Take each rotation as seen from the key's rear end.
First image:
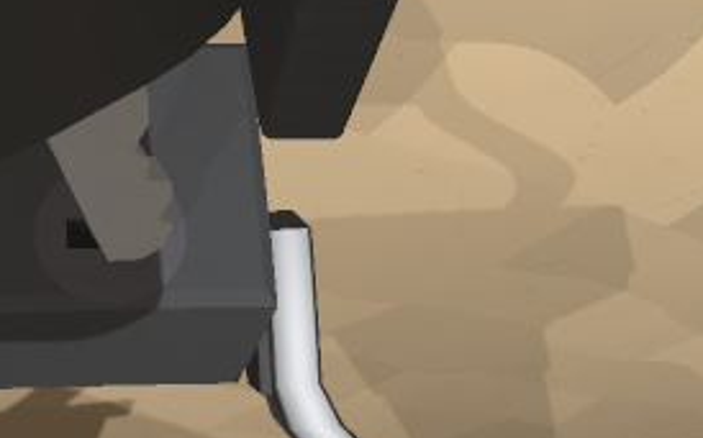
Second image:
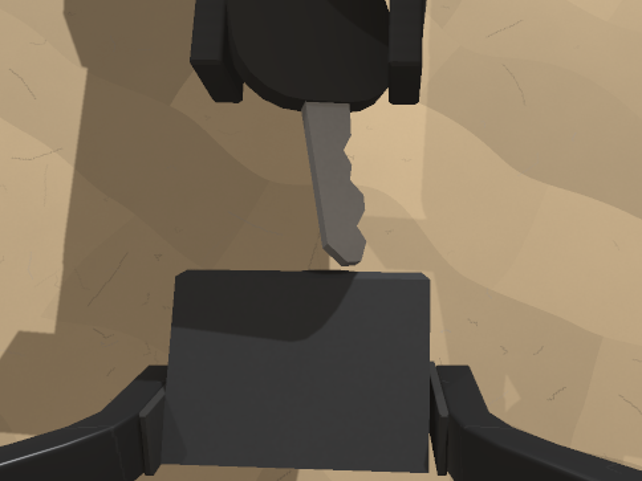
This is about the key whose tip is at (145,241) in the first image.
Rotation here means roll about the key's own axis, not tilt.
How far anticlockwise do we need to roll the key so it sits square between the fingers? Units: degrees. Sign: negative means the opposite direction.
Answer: -23.9
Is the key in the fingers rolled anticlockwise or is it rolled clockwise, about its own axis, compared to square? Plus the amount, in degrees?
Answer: anticlockwise, 23.9°
